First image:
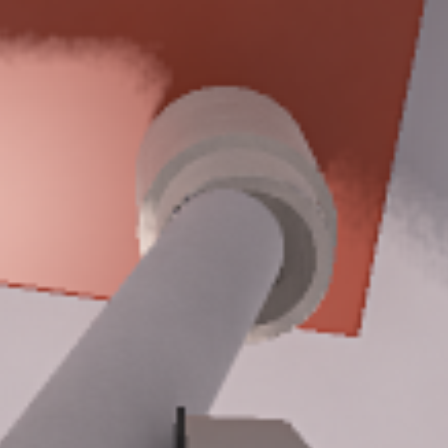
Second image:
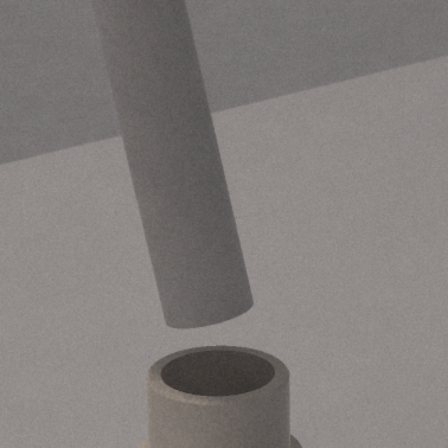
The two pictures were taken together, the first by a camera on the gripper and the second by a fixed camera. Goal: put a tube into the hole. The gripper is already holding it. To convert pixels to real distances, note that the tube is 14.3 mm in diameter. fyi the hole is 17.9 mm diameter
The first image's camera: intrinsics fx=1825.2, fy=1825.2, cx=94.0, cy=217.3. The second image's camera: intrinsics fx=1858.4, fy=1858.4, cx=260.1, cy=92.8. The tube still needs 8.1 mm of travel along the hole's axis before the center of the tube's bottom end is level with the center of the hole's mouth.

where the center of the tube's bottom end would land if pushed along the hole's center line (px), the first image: [221, 228]
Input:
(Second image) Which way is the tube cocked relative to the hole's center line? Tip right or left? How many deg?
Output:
12 degrees right
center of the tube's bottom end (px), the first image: [225, 246]
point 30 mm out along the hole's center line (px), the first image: [264, 336]
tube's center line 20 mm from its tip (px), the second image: [181, 191]
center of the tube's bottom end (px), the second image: [209, 312]
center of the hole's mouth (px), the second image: [217, 372]
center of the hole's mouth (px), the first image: [245, 259]
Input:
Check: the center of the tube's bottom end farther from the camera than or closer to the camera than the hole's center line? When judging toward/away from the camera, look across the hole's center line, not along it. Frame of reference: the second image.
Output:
farther
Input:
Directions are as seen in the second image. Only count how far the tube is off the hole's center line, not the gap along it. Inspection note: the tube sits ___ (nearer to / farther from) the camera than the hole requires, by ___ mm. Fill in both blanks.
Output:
Farther from, 5.0 mm
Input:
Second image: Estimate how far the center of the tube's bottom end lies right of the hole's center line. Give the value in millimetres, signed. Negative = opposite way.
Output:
-1.1
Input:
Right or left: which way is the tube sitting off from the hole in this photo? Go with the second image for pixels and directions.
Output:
left
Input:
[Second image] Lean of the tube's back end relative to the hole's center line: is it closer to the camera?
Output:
no
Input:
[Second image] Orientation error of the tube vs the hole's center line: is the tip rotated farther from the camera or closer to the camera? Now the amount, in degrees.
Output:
6 degrees closer
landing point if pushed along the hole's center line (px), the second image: [210, 360]
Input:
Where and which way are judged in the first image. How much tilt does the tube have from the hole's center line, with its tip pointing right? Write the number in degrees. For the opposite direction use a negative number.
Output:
12
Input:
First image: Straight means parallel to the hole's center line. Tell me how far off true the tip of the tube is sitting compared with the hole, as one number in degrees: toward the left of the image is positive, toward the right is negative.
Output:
-12°
